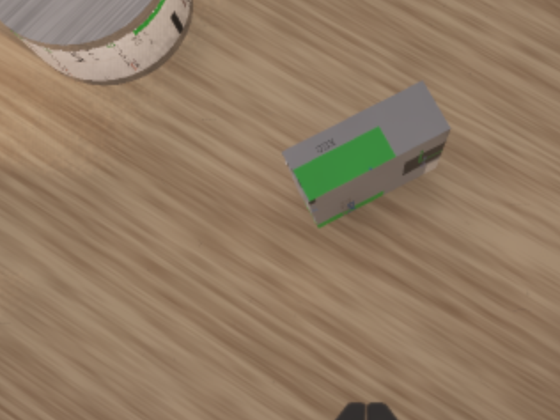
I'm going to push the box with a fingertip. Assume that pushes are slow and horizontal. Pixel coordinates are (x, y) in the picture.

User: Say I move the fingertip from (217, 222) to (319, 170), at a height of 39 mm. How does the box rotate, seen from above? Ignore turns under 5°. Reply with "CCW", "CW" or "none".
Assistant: none
